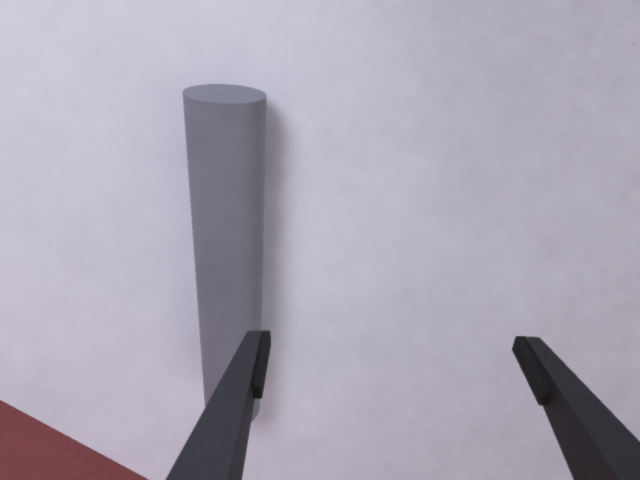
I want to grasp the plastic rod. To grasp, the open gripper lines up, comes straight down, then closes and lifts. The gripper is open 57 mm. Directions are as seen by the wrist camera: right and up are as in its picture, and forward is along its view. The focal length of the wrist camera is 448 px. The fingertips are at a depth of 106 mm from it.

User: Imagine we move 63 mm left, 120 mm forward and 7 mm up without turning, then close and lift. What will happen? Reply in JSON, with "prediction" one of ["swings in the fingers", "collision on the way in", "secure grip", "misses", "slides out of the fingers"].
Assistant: {"prediction": "secure grip"}
